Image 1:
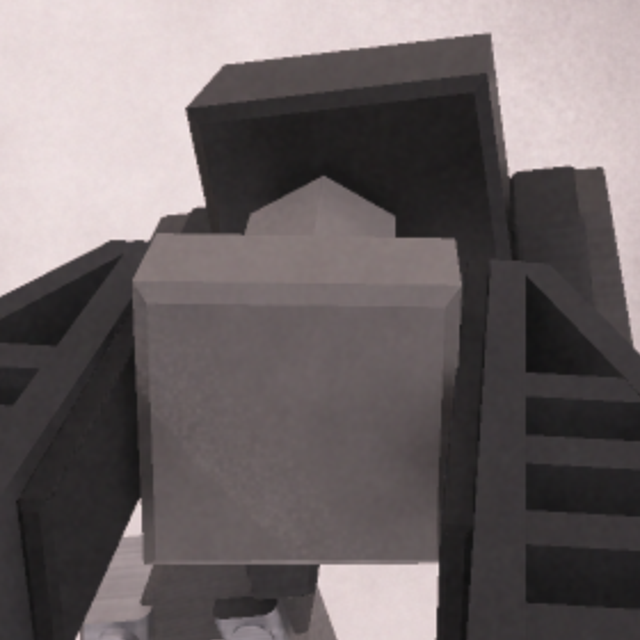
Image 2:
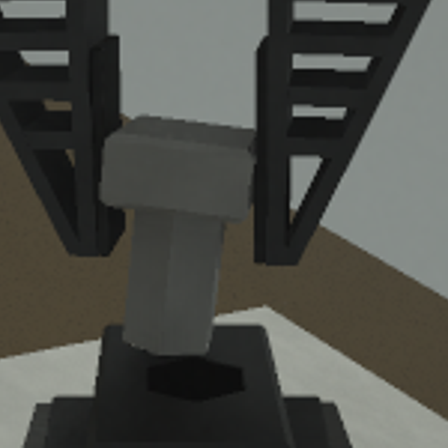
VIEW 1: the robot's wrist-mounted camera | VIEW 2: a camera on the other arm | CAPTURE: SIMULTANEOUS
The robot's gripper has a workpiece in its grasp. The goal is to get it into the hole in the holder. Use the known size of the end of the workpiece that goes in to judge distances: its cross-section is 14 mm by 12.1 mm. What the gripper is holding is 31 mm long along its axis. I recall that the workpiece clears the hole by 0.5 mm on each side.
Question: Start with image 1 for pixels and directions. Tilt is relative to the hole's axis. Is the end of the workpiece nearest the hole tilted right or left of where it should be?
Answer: left
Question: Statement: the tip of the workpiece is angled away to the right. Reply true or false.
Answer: false
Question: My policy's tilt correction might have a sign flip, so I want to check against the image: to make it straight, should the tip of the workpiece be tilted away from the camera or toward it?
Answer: The tip should be tilted toward the camera.
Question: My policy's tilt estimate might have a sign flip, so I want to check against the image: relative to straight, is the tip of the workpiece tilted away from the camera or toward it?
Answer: The tip is tilted away from the camera.
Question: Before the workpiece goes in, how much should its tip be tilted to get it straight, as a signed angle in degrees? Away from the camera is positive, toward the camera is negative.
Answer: -3°
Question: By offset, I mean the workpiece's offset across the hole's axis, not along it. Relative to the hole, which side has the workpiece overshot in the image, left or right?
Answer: Left
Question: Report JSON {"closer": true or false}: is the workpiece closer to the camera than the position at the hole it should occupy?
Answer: {"closer": true}
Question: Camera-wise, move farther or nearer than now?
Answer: Farther
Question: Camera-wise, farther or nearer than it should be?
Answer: Nearer
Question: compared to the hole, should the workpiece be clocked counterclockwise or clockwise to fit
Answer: counterclockwise
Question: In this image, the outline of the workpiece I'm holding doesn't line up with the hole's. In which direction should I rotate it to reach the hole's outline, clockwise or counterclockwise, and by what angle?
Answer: Counterclockwise, 10°.
